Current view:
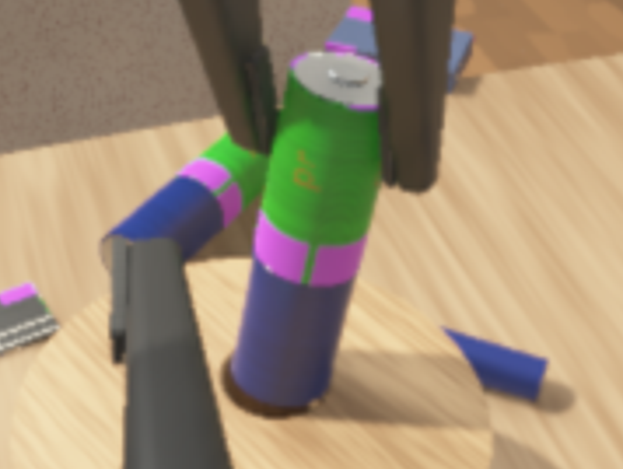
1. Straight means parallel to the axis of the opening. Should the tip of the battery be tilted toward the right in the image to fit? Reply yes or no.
yes
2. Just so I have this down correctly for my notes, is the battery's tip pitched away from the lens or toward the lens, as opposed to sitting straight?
Toward
